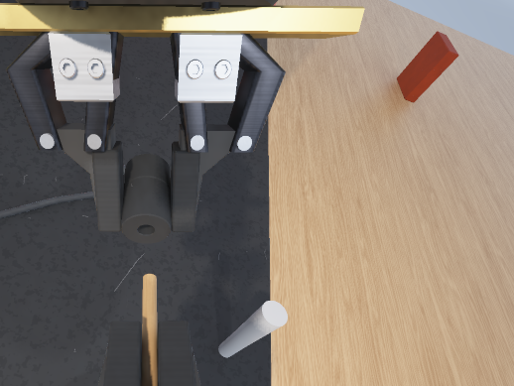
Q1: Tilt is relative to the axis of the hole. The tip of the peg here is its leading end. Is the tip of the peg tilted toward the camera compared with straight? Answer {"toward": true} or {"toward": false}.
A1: {"toward": false}
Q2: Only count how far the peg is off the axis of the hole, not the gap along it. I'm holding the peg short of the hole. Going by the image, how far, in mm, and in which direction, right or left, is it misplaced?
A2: 1.6 mm, right
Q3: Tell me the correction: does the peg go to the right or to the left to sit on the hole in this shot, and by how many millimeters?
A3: To the left, 1.6 millimeters
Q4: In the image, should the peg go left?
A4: Yes
